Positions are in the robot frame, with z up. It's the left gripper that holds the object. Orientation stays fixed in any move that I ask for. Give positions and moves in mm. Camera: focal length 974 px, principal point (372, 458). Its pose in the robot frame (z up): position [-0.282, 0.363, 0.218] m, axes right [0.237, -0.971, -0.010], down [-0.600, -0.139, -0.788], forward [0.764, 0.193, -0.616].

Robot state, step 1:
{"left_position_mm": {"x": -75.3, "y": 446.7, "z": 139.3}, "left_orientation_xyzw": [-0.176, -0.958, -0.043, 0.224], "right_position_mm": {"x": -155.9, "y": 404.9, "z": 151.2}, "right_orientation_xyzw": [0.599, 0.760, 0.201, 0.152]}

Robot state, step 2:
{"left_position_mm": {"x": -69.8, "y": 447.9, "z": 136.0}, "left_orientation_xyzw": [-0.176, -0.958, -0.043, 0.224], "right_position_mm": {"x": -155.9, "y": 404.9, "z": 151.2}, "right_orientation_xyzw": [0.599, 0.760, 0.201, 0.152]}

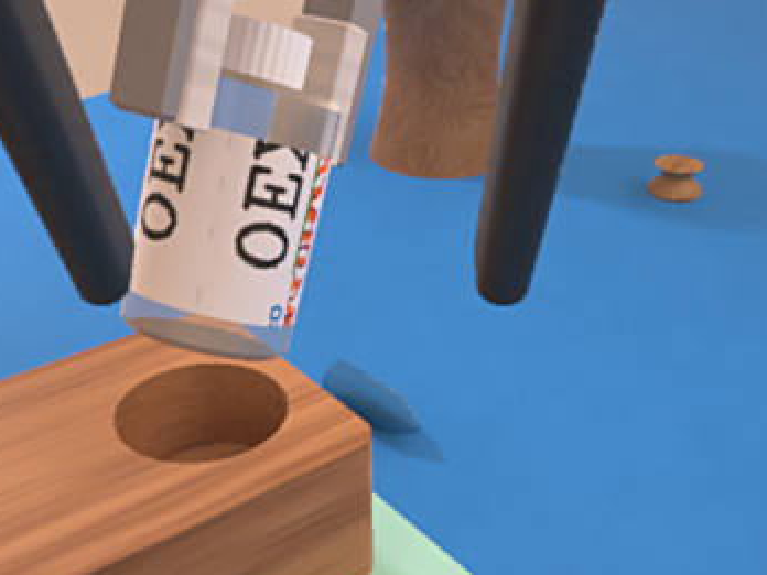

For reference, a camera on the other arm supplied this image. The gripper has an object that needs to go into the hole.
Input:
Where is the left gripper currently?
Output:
{"x": -69.8, "y": 447.9, "z": 136.0}

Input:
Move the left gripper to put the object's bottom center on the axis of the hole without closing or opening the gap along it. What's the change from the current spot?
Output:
{"x": 11.7, "y": 9.0, "z": 0.0}

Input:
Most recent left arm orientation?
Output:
[-0.176, -0.958, -0.043, 0.224]

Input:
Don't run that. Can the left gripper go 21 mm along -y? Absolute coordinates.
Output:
{"x": -69.8, "y": 426.9, "z": 136.0}
